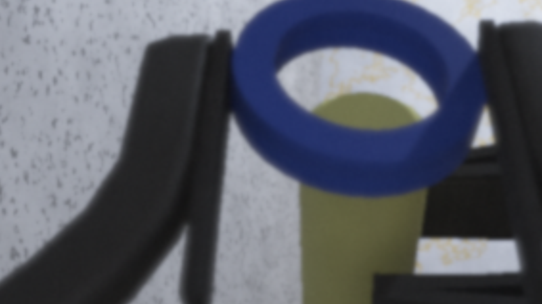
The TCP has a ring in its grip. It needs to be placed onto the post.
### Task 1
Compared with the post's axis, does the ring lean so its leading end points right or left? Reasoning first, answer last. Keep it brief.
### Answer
Leading end at (354, 103)
10 mm back along its center line: (368, 33)
If it were straight, that would be at (358, 32)
The difference has a component of 10.9 px right
At about 10.02 px/mm, that's 10.9 / 10.02 = 1.1 mm
Its tail end leans asin(1.1 / 10) = 6° that way, so its leading end points left
Final answer: left
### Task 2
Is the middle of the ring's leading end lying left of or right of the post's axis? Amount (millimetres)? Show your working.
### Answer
Leading end at (354, 103), post at (365, 126)
Gap along the axis ≈ 11.5 mm
Pushed straight on, it lands at (351, 173)
Its miss has a component of 11.9 px left
Scale that way ≈ 8.44 px/mm
Offset = 11.9 / 8.44 = 1.4 mm
Final answer: 1.4 mm left
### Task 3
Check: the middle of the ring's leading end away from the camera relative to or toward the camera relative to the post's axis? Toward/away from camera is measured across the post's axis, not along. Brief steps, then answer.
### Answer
Leading end at (354, 103), post at (365, 126)
Gap along the axis ≈ 11.5 mm
Pushed straight on, it lands at (351, 173)
Its miss has a component of 47.6 px toward the camera
Scale that way ≈ 6.08 px/mm
Offset = 47.6 / 6.08 = 7.8 mm
Final answer: toward
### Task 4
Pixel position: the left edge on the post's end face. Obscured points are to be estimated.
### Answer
(314, 123)
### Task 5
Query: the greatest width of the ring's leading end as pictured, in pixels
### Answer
248
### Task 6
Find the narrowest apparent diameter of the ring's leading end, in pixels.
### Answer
170
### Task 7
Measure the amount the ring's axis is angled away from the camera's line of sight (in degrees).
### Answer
46
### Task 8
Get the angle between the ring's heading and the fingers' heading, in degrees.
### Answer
90
